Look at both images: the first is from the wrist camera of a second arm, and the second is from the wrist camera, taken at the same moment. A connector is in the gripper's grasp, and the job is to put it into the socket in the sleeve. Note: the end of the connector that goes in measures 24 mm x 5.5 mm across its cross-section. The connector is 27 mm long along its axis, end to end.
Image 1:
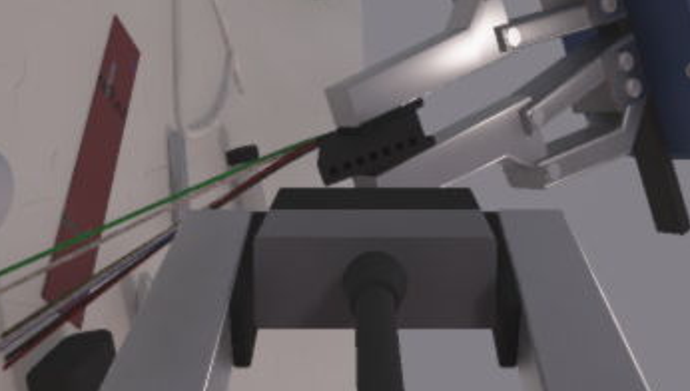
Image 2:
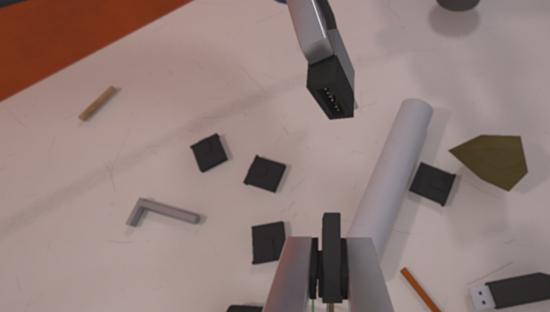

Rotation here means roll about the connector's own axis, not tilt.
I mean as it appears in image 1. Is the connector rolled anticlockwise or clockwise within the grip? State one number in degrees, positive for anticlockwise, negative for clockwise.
3
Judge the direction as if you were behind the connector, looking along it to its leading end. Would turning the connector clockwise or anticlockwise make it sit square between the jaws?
anticlockwise
